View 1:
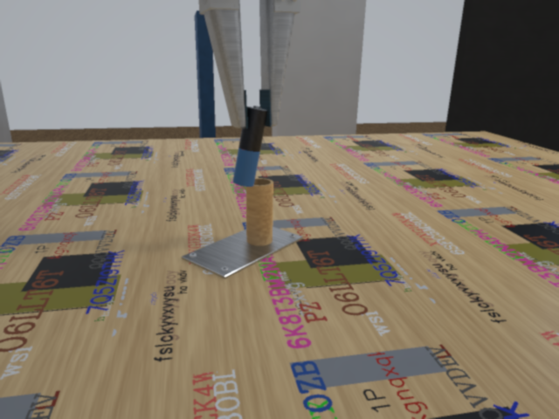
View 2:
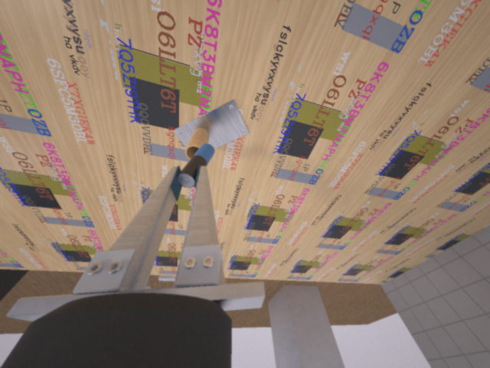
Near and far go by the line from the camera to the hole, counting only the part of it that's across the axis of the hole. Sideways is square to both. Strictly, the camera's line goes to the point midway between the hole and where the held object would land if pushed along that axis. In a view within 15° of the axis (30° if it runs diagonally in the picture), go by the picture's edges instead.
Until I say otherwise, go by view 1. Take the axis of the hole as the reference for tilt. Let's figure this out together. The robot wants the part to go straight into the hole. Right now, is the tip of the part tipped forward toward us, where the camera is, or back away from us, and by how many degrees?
Forward toward us, 4.0 degrees.
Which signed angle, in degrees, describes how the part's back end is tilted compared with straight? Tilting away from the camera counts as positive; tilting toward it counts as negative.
+4.0°
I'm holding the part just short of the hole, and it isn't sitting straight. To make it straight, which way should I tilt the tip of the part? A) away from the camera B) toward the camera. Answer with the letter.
A
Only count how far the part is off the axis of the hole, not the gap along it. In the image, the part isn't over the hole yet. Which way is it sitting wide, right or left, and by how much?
Left, 11.2 mm
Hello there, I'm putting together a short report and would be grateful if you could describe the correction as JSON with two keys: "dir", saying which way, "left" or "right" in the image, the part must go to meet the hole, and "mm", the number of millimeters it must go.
{"dir": "right", "mm": 11.2}
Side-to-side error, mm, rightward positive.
-11.2 mm
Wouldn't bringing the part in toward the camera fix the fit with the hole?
No
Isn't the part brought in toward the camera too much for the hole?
Yes
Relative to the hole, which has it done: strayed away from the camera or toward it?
toward
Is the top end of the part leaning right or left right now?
Right
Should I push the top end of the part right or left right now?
Left
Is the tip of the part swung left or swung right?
It's swung left.
